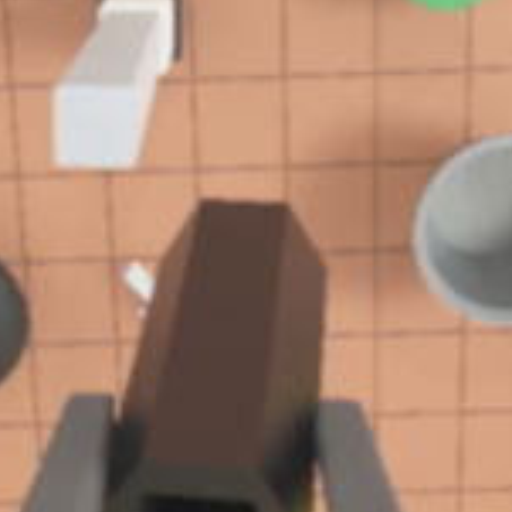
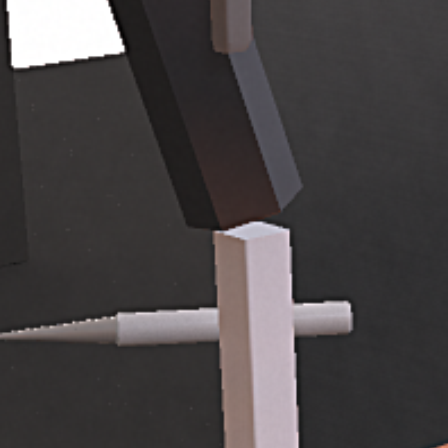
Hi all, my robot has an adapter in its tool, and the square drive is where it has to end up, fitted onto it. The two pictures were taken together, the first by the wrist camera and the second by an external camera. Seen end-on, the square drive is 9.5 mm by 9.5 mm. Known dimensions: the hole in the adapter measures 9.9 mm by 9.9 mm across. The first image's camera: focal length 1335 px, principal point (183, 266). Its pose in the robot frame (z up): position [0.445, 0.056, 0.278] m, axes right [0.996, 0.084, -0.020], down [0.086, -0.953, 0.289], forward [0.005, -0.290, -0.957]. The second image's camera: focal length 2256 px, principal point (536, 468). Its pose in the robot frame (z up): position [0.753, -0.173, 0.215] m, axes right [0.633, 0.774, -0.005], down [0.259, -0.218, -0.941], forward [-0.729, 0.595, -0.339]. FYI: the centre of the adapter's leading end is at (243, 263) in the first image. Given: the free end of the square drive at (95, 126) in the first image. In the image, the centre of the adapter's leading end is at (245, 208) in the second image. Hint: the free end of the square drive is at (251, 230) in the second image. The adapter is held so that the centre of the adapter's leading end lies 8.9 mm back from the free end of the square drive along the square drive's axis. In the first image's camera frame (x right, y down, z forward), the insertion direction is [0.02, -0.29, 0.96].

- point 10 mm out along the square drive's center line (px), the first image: (87, 144)
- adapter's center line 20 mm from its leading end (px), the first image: (226, 366)
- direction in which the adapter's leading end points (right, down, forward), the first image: [0.12, -0.52, 0.84]
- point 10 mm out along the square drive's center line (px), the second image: (248, 171)
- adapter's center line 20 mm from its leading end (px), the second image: (205, 89)
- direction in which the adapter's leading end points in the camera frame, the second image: [0.26, 0.87, 0.42]
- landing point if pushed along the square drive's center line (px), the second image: (248, 263)
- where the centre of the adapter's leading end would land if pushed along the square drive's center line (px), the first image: (241, 241)
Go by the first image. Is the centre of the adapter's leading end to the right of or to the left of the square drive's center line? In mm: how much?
17.4 mm right
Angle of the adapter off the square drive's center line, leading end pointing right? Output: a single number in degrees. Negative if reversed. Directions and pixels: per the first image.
6
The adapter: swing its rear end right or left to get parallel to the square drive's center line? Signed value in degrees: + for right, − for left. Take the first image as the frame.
6
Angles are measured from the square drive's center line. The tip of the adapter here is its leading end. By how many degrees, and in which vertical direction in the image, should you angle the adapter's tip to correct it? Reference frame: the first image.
15° down
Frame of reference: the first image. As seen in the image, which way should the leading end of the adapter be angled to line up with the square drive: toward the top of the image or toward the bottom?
bottom
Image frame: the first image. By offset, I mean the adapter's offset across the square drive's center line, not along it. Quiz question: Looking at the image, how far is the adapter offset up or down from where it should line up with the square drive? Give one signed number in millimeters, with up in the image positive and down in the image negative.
-13.9 mm
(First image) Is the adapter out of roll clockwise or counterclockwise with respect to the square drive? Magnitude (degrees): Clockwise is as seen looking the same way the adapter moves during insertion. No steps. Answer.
0 deg
